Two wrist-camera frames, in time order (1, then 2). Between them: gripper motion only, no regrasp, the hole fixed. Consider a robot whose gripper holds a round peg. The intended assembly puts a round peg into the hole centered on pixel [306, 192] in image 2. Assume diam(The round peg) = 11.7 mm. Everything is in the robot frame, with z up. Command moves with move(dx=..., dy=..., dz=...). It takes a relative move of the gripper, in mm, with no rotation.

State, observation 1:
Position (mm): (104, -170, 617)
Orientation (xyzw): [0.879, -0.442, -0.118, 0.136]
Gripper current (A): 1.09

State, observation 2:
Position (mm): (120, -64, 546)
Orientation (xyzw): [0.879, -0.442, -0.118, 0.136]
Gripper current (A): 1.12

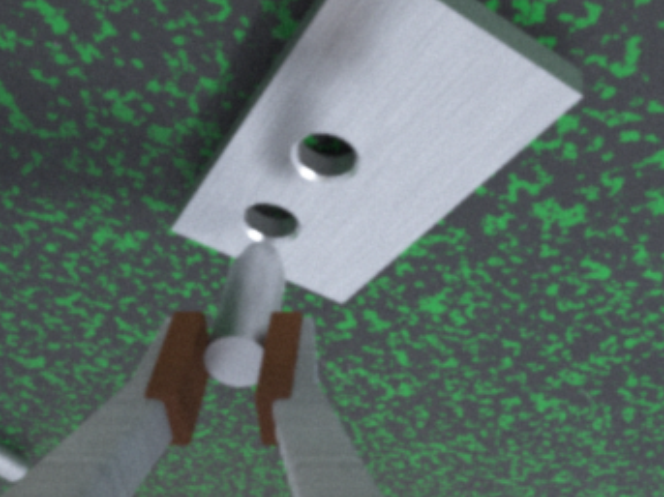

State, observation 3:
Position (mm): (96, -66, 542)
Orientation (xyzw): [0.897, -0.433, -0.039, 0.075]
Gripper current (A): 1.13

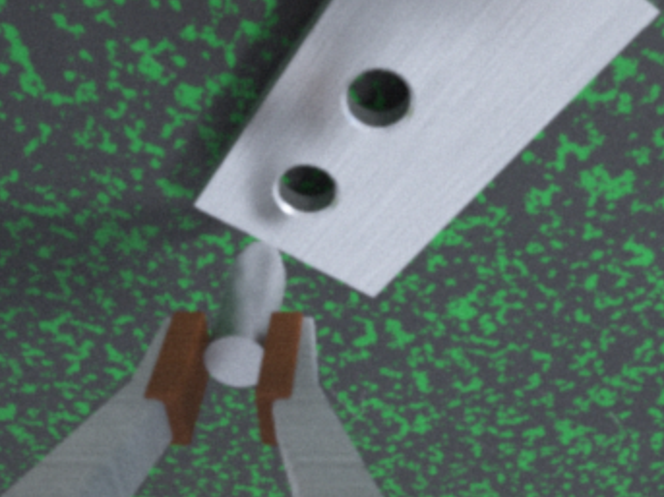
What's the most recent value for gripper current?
1.13 A

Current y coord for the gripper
-66 mm
